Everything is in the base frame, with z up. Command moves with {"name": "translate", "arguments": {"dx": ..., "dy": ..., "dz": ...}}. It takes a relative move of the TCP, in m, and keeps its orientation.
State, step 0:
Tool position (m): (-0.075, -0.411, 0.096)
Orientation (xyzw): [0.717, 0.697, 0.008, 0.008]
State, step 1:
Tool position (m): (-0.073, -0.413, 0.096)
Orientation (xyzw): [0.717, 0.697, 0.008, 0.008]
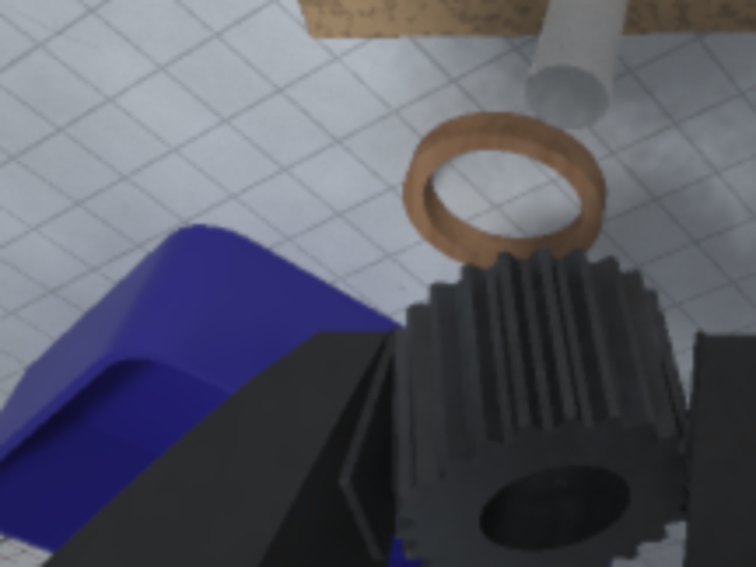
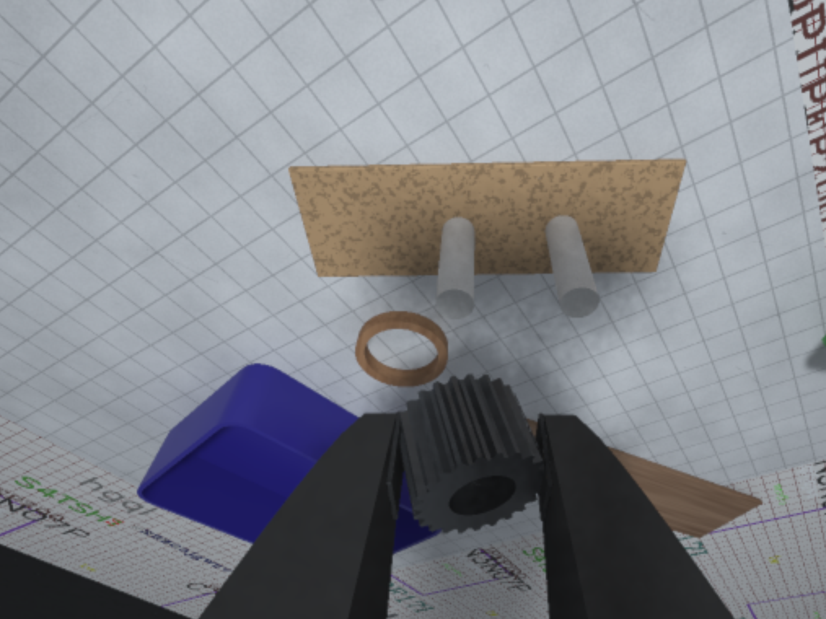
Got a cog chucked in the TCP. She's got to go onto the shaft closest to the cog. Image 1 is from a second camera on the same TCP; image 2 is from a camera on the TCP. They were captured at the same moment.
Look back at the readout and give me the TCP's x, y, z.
(-0.073, -0.413, 0.096)
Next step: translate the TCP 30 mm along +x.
{"name": "translate", "arguments": {"dx": 0.030, "dy": 0.000, "dz": 0.000}}
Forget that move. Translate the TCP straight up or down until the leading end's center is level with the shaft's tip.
{"name": "translate", "arguments": {"dx": 0.000, "dy": 0.000, "dz": -0.045}}
